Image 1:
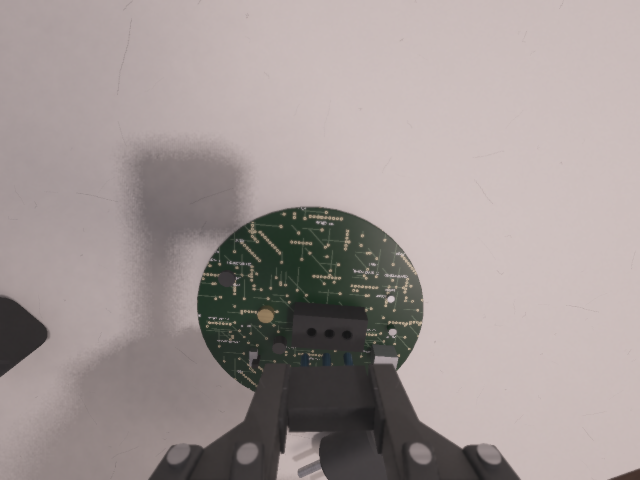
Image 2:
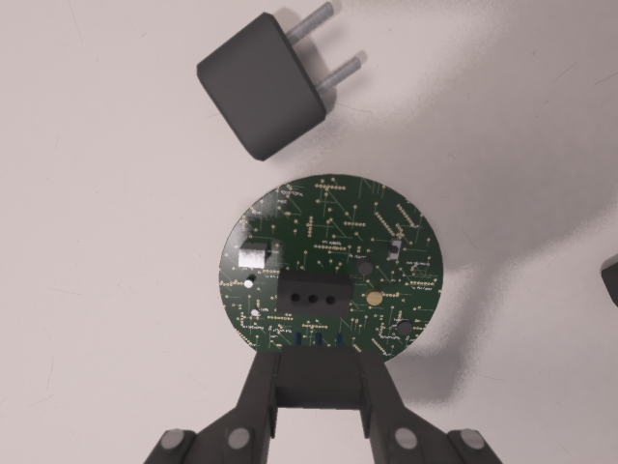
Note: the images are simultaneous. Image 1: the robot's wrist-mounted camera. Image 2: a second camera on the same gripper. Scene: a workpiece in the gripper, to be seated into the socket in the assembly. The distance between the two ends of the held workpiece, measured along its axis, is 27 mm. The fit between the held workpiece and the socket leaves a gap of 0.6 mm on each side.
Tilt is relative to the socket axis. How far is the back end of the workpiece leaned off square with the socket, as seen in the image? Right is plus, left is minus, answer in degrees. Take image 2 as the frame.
-2°
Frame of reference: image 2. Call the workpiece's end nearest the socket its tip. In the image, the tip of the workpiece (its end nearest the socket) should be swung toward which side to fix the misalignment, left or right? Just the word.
left
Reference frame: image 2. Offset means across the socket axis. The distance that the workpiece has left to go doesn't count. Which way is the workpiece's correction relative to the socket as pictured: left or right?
Left
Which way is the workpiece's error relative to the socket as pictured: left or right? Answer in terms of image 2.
Right
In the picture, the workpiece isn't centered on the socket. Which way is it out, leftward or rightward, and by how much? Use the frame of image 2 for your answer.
Rightward, 1.5 mm
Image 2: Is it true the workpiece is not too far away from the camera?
No
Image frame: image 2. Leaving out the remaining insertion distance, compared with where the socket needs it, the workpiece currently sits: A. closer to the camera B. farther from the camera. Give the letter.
B
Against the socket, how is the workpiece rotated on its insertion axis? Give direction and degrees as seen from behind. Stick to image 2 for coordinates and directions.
Anticlockwise 5°
